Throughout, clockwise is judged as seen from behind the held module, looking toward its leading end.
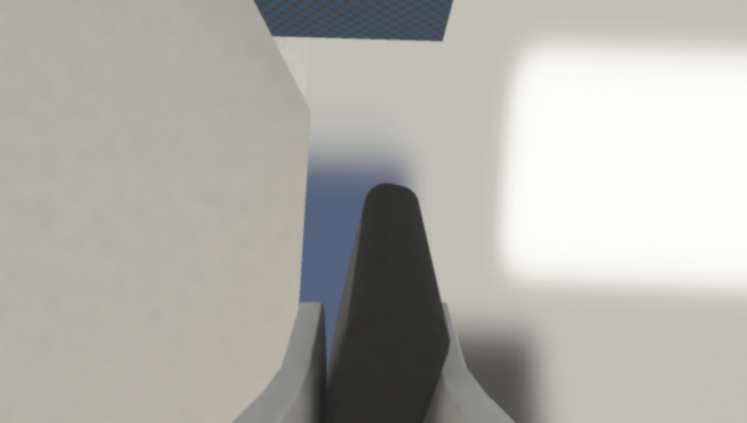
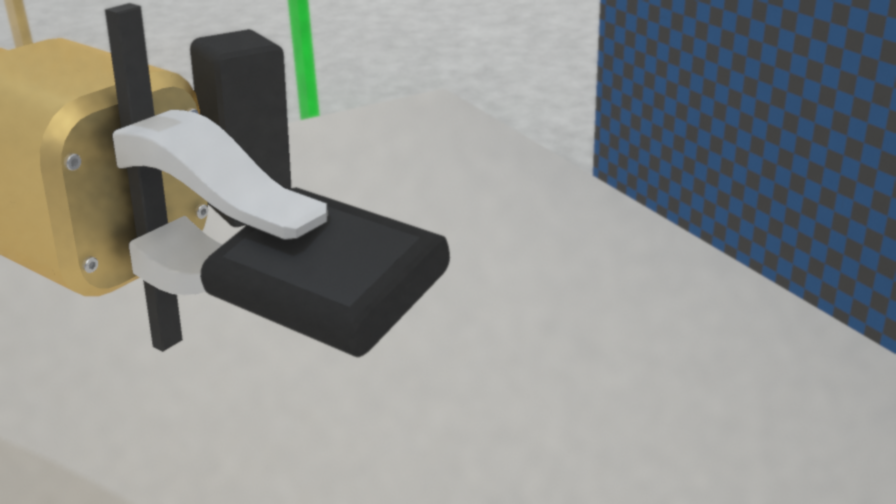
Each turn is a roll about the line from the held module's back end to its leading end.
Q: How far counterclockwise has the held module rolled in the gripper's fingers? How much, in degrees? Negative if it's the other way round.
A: -13

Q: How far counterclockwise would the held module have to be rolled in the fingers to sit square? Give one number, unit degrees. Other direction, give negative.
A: 13

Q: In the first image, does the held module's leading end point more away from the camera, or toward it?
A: away
